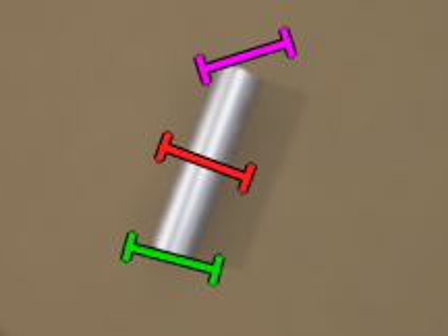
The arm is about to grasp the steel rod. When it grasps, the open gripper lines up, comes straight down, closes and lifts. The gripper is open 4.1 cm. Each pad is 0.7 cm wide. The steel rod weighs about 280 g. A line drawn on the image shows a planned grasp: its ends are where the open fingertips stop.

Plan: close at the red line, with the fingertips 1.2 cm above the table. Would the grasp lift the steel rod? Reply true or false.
true
